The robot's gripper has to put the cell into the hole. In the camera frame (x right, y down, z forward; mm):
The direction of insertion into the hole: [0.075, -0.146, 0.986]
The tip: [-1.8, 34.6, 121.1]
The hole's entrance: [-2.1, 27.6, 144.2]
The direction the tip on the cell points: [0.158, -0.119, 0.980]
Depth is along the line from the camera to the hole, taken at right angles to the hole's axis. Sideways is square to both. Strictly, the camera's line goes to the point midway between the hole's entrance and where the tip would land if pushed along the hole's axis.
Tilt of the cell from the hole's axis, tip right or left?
right

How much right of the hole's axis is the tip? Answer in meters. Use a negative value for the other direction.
+0.0028

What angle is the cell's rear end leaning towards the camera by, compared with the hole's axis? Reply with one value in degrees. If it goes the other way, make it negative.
0

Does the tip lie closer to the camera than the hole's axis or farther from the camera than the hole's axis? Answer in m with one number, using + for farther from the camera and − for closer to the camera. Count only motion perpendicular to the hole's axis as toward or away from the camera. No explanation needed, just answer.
+0.0030
